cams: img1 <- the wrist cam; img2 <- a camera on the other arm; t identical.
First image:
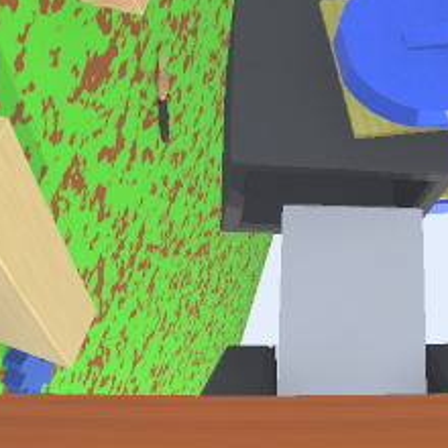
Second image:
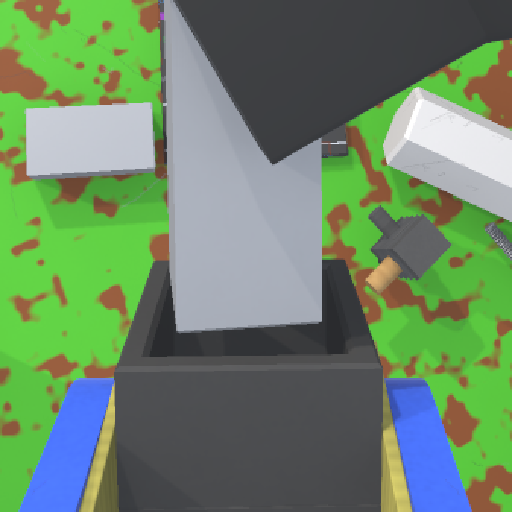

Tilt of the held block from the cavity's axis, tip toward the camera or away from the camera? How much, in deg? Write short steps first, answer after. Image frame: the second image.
Tip at (238, 295)
20 mm back along its center line: (236, 115)
If it were straight, that would be at (236, 116)
The difference has a component of 0.9 px away from the camera
At about 1.5 px/mm, that's 0.9 / 1.5 = 0.6 mm
Its rear end leans asin(0.6 / 20) = 2° that way, so its tip points toward the camera
Answer: 2° toward
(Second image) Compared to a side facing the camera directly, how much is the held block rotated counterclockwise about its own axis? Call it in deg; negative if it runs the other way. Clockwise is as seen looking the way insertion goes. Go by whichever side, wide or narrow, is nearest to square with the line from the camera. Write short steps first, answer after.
Across its tip, its midline runs from (172, 299) to (302, 291)
Square to the camera, that would run from (172, 297) to (303, 294)
So it's rolled about 7° counterclockwise
Answer: 7
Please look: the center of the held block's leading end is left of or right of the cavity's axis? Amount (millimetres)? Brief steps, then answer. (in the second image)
Tip at (238, 295), cavity at (249, 303)
Gap along the axis ≈ 2.2 mm
Pushed straight in, it lands at (238, 314)
Its miss has a component of 10.8 px left
Scale that way ≈ 8.88 px/mm
Offset = 10.8 / 8.88 = 1.2 mm
Answer: 1.2 mm left
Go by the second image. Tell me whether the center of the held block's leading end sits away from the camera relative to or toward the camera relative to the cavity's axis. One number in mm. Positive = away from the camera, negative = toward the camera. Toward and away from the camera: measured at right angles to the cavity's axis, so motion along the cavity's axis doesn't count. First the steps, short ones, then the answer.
The second image: tip at (238, 295), cavity at (249, 303)
The first image: tip at (349, 224), cavity at (330, 205)
Let g be the gap along the axis, d the offset away from the second image's camera, and s the offset to the right in the second image
s ≈ -1.2 mm
In the second image it looks 0.9 mm out along the axis: 0.92 g + 0.38 d = 0.9
In the first image it looks 2.7 mm across the axis (right is positive): -0.98 d + 0.18 s = 2.7
Solving: g = 2.2 mm, d = -3.0 mm
Answer: -3.0
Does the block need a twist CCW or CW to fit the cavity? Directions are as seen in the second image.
It needs an 8° twist CW.
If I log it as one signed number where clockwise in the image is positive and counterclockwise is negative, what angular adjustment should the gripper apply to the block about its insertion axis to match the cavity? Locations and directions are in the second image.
8°
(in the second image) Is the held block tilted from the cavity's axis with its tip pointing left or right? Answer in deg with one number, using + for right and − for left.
0
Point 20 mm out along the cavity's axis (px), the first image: (333, 342)
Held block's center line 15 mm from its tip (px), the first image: (349, 325)
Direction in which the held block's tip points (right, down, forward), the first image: [0.02, -0.96, 0.28]
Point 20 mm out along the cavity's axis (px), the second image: (248, 131)
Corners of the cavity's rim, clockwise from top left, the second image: (172, 267), (326, 265), (349, 351), (148, 354)
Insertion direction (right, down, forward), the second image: [0.00, 0.99, 0.12]
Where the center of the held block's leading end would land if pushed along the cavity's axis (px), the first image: (349, 209)
